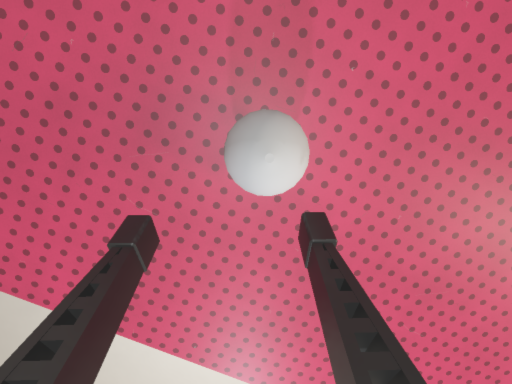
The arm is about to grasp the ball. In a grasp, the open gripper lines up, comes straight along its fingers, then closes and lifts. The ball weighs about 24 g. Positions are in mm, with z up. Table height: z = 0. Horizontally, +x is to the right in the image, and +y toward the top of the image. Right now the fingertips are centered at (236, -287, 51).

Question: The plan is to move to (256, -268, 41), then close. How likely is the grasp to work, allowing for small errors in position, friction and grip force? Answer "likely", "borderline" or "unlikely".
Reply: unlikely
